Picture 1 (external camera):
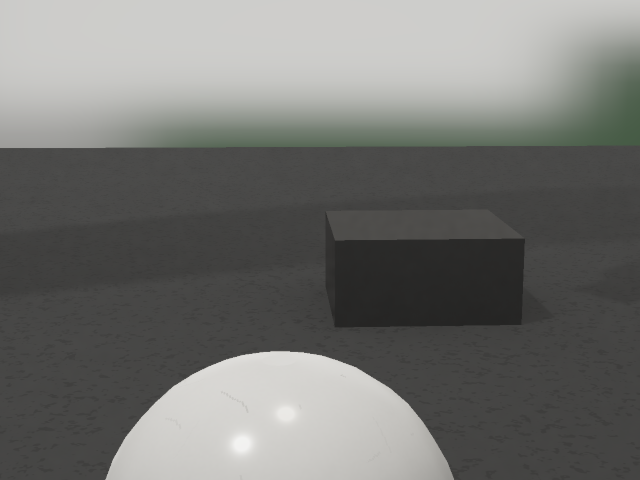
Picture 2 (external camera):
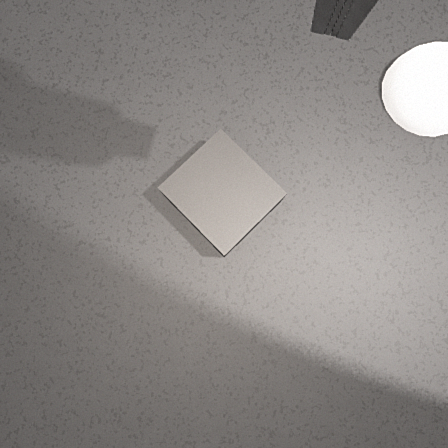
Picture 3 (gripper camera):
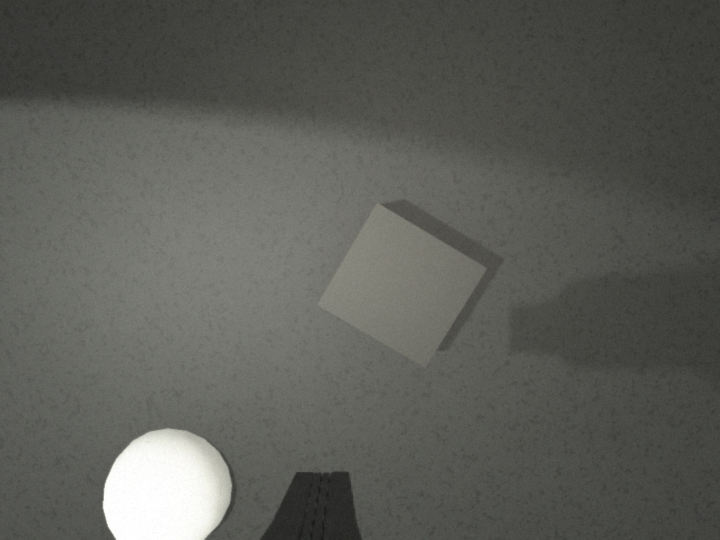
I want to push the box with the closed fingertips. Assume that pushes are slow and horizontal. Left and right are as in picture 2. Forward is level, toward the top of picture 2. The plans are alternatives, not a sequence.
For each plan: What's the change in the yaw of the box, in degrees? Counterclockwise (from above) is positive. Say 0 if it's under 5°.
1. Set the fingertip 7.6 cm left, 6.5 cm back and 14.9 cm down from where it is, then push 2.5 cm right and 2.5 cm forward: 0
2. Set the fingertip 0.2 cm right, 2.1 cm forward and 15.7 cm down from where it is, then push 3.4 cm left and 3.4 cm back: 18
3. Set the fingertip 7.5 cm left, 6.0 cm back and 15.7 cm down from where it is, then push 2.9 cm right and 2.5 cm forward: 0
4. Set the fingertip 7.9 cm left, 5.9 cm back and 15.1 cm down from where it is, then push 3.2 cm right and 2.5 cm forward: 0
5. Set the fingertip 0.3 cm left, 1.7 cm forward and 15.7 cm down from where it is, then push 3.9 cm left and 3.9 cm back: 31
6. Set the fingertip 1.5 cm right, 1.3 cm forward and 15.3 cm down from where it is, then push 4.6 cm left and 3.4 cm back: 0
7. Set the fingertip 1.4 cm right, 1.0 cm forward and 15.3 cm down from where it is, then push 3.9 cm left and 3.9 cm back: -21
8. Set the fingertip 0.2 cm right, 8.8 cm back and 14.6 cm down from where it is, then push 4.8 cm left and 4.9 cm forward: -27
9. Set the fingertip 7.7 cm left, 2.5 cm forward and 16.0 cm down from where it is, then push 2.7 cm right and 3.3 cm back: 0
